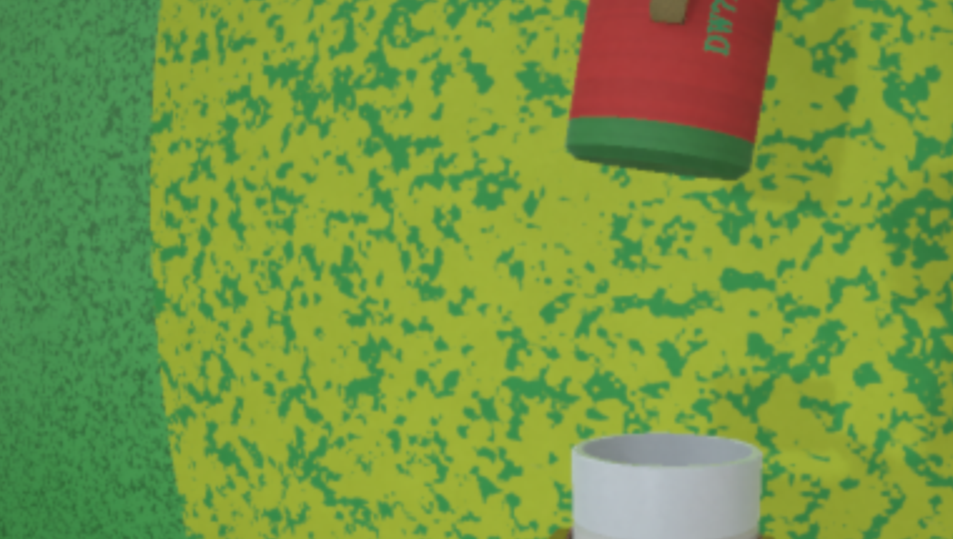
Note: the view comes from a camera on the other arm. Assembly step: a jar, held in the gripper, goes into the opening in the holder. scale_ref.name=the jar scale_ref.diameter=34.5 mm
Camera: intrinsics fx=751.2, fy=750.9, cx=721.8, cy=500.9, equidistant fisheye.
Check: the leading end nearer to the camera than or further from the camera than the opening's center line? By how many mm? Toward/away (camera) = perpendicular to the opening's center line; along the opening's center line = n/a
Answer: Hard to tell from this view: somewhere between 19.0 mm nearer and 7.0 mm nearer. A closer look or another angle would help.
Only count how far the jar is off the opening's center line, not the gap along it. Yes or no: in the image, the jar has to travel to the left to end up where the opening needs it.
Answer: No
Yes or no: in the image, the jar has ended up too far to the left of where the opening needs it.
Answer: Yes
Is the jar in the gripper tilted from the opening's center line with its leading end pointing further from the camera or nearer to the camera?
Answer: Further
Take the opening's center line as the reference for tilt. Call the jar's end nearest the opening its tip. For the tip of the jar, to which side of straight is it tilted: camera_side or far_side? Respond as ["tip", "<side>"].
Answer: ["tip", "far_side"]
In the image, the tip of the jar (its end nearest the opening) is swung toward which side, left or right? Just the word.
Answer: left
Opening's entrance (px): (667, 448)
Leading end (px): (656, 168)
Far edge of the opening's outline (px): (666, 434)
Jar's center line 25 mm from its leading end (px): (677, 40)
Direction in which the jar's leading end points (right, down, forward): [-0.15, 0.92, 0.36]
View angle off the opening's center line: 79°
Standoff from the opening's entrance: 55.4 mm
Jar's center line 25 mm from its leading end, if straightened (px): (662, 44)
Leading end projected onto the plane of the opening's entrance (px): (647, 461)
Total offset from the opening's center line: 14.2 mm
